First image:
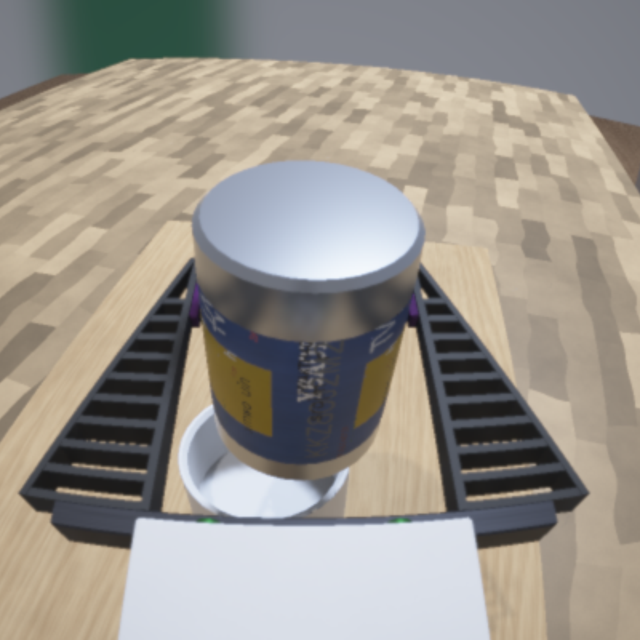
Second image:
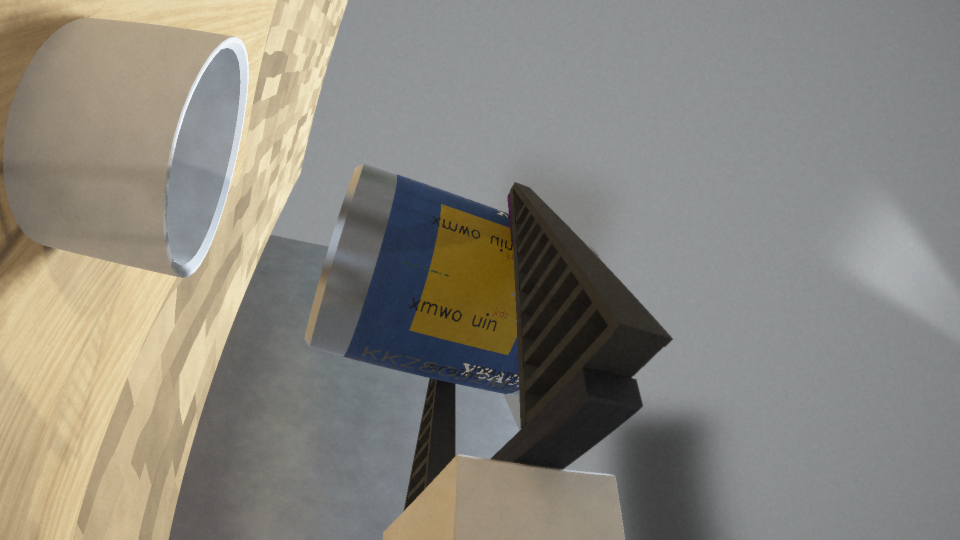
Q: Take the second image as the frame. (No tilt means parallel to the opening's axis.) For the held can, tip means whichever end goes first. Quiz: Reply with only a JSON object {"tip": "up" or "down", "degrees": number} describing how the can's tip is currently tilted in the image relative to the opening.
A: {"tip": "up", "degrees": 5}
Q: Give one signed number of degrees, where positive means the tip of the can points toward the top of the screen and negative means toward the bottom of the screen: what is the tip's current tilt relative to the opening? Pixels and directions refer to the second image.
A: 5
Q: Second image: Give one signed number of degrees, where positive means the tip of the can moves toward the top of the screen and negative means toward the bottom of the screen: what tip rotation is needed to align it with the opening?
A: -5
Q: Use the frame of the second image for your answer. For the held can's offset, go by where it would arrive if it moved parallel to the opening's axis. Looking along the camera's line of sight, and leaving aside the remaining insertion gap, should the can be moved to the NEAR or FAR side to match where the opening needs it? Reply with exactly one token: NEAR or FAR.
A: FAR
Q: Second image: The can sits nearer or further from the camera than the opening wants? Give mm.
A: Nearer, 2.5 mm.
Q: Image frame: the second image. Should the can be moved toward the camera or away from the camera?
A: away from the camera
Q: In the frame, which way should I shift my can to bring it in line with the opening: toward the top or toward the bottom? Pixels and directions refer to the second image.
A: top
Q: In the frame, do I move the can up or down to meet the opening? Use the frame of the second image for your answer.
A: up
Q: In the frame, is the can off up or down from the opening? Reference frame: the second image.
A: down
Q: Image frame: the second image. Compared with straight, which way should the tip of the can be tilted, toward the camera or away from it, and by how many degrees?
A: Toward the camera, 3°
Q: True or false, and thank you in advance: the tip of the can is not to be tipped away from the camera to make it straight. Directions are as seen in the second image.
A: True
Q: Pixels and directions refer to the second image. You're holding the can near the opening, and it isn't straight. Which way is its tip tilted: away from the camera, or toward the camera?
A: away
